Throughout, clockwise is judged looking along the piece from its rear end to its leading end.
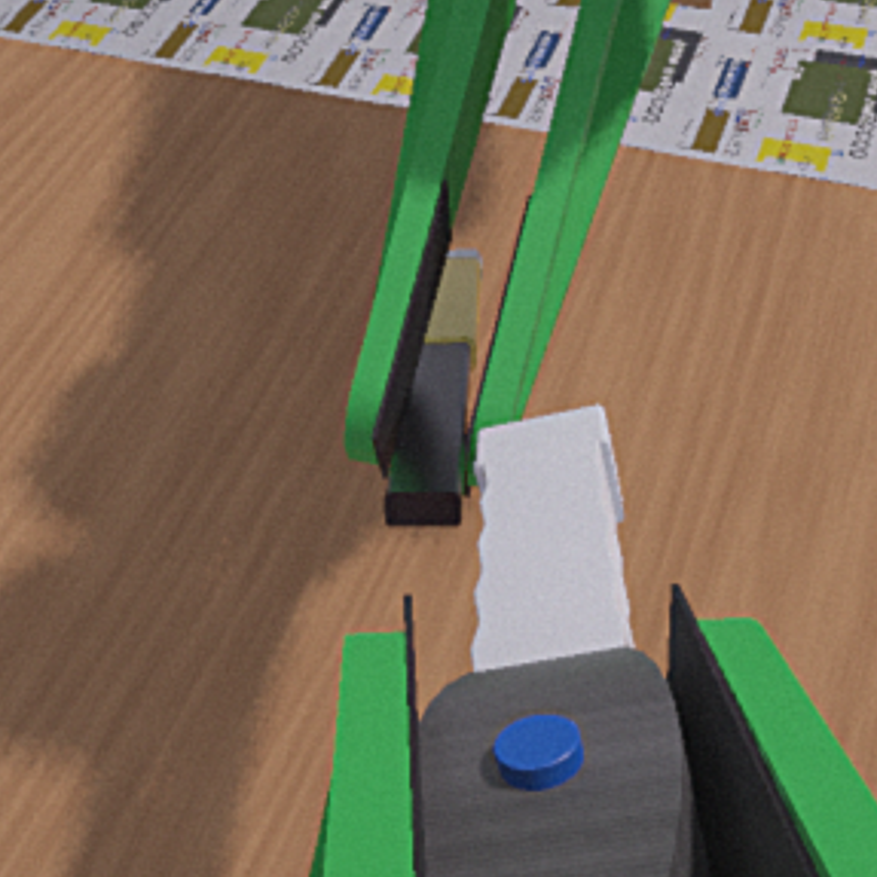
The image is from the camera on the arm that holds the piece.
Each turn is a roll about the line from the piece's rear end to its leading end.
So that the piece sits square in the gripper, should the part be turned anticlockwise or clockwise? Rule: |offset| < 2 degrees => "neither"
clockwise
